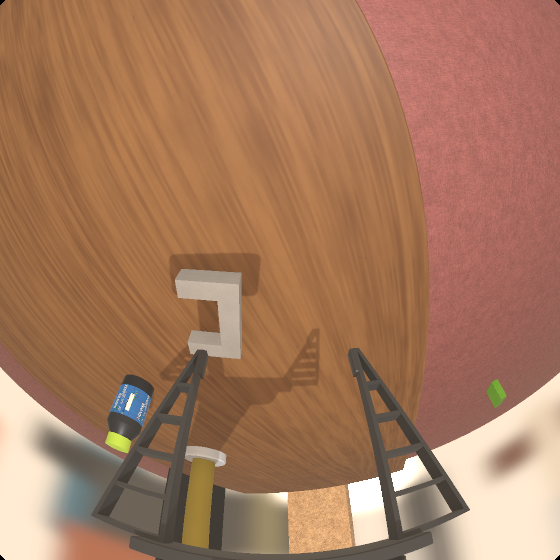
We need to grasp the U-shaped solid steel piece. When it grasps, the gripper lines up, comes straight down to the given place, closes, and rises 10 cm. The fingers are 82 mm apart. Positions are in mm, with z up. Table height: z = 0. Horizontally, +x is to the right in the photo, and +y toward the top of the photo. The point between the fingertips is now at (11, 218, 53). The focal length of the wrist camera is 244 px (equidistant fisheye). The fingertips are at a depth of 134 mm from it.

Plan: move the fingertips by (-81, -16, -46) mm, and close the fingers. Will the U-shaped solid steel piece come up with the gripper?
No.

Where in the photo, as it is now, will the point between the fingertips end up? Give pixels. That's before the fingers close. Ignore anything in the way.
(176, 319)

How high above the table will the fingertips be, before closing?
7 mm
